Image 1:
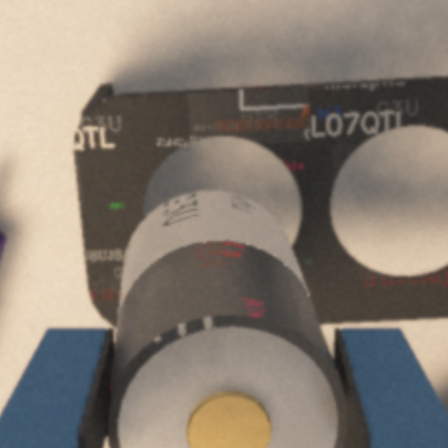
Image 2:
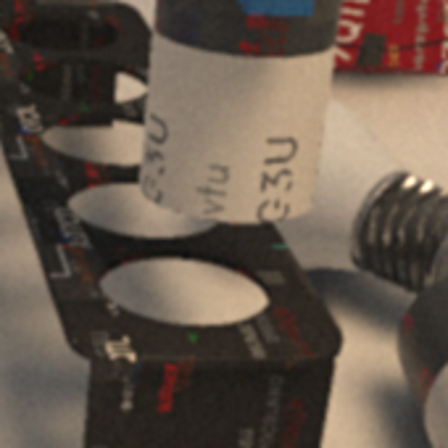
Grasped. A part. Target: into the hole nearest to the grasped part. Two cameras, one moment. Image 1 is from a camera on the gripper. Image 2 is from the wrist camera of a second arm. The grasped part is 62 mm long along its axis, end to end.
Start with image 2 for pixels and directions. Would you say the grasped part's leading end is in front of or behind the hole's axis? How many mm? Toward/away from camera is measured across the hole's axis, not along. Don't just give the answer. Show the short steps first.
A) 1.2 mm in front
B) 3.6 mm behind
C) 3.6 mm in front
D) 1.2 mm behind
Image 2: tip at (225, 193), hole at (184, 285)
Image 1: tip at (209, 271), hole at (222, 214)
Let g be the gap along the axis, d the offset away from image 2's camera, and s the offset to the right in image 2
s ≈ 5.7 mm
In image 2 it looks 17.9 mm out along the axis: 0.91 g + 0.42 d = 17.9
In image 1 it looks -2.4 mm across the axis (right is positive): 0.98 d - 0.22 s = -2.4
Solving: g = 20.2 mm, d = -1.2 mm
Answer: A
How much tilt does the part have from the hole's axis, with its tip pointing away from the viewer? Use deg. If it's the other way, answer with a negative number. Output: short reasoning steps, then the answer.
Tip at (225, 193)
30 mm back along its center line: (244, 33)
If it were straight, that would be at (246, 36)
The difference has a component of 2.8 px away from the viewer
At about 1.68 px/mm, that's 2.8 / 1.68 = 1.7 mm
Its rear end leans asin(1.7 / 30) = 3° that way, so its tip points toward the viewer
Answer: -3
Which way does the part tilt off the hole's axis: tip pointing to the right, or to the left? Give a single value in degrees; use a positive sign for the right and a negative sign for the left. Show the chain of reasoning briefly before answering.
Tip at (225, 193)
30 mm back along its center line: (244, 33)
If it were straight, that would be at (246, 36)
The difference has a component of 2.4 px to the left
At about 5.58 px/mm, that's 2.4 / 5.58 = 0.4 mm
Its rear end leans asin(0.4 / 30) = 1° that way, so its tip points to the right
Answer: 1
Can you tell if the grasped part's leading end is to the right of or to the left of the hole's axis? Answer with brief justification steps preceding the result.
Tip at (225, 193), hole at (184, 285)
Gap along the axis ≈ 20.4 mm
Pushed straight in, it lands at (213, 291)
Its miss has a component of 29.2 px to the right
Scale that way ≈ 5.1 px/mm
Offset = 29.2 / 5.1 = 5.7 mm
Answer: Right
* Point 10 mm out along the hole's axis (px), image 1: (222, 229)
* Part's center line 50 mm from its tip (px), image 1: (224, 390)
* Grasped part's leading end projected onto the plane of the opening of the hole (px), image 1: (210, 238)
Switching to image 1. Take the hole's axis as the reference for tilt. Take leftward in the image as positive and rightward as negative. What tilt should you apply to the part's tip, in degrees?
-3°
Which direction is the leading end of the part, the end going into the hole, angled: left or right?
left
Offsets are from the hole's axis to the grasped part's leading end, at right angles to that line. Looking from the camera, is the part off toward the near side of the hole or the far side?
Far side
